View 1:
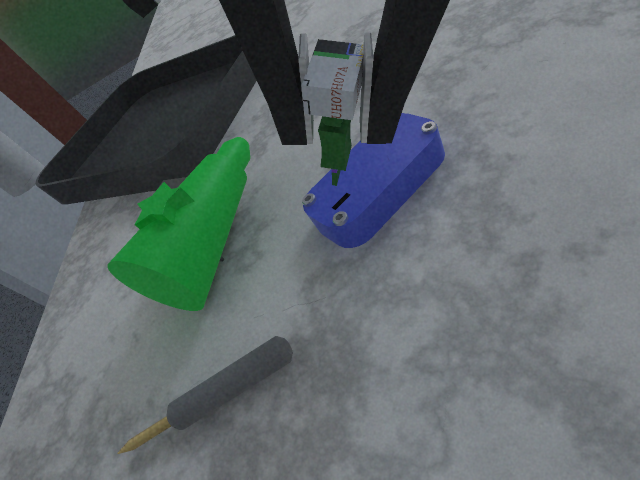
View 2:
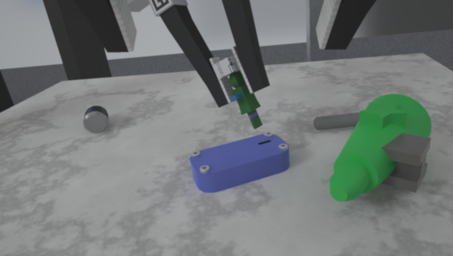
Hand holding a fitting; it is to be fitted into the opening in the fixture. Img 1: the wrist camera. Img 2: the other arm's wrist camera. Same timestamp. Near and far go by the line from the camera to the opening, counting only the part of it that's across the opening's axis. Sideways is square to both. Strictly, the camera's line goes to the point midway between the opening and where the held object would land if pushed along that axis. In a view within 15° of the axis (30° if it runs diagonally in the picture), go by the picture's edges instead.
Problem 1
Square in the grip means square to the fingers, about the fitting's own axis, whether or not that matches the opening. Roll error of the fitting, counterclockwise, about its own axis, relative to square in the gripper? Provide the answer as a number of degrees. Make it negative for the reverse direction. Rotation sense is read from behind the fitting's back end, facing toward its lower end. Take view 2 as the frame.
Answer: -12

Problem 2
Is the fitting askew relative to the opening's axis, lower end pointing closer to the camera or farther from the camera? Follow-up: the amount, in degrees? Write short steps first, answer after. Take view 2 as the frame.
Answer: If it were straight, the fitting would be seen about 66° from end-on
It's seen about 84° from end-on
Its back end leans 84 - 66 = 18° farther from the camera, so its lower end points closer to the camera
So: closer, 18°

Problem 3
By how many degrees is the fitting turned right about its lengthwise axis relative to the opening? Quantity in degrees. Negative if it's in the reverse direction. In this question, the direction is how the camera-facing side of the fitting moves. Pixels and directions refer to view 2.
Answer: 35

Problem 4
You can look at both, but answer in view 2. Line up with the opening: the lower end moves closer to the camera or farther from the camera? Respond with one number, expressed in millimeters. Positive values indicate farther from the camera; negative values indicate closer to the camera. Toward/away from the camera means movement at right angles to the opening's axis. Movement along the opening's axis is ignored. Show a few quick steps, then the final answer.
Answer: View 2: lower end at x=258, y=127, opening at x=264, y=142
View 1: lower end at x=336, y=177, opening at x=341, y=201
Let g be the gap along the axis, d the offset away from view 2's camera, and s the offset to the right in view 2
s ≈ -3.3 mm
In view 2 it looks 10.5 mm out along the axis: 0.89 g + 0.46 d = 10.5
In view 1 it looks 8.6 mm out along the axis: 0.76 g - 0.65 d + 0.03 s = 8.6
Solving: g = 11.7 mm, d = 0.3 mm
So: -0.3

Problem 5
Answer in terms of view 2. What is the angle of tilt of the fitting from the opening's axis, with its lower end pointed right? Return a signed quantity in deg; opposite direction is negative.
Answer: 18

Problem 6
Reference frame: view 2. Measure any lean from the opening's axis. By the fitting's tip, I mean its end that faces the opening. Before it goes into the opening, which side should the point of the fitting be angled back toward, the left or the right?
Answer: It should be angled back toward the left.
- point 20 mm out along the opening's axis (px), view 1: x=319, y=166
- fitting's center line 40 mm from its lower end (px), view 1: x=335, y=93
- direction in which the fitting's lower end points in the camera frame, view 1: [0.01, 0.50, 0.86]
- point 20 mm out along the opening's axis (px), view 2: x=262, y=115
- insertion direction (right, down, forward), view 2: [0.12, 0.91, 0.41]
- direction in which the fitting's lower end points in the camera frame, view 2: [0.40, 0.91, 0.07]
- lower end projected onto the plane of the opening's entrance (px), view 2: x=259, y=142
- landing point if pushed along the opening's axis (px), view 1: x=348, y=197
